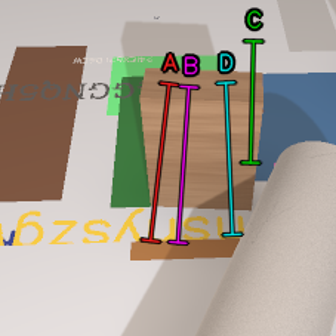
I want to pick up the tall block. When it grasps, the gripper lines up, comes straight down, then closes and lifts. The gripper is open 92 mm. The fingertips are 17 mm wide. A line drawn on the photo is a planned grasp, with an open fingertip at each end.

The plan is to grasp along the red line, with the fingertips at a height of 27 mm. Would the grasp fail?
No.
